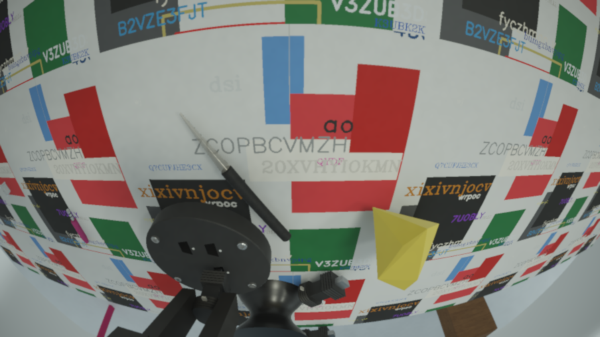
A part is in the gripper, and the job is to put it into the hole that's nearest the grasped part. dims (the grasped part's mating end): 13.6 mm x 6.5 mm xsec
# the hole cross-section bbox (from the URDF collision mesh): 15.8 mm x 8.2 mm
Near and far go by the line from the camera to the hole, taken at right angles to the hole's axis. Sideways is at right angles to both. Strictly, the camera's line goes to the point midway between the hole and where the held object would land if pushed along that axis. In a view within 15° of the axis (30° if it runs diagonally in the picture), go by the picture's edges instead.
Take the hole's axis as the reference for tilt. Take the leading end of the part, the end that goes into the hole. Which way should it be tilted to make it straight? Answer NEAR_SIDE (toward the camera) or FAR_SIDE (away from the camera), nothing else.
NEAR_SIDE

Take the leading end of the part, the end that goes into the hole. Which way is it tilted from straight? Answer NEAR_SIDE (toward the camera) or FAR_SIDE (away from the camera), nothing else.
FAR_SIDE

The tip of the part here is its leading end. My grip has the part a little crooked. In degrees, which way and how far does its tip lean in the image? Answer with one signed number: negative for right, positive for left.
-3°

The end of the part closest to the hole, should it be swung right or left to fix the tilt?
It should be swung left.

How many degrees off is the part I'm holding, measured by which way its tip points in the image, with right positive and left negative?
3°
